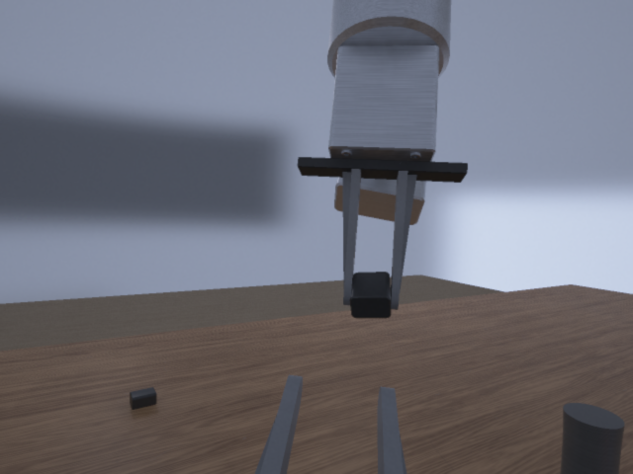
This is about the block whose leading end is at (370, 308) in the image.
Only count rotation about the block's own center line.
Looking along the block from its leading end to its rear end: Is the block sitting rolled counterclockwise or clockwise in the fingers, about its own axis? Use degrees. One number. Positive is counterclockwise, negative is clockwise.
7.1
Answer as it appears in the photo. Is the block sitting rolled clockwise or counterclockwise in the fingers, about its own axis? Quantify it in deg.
Counterclockwise, 7.1 degrees
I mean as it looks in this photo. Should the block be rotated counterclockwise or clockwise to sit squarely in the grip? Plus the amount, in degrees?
Clockwise, 7.1 degrees
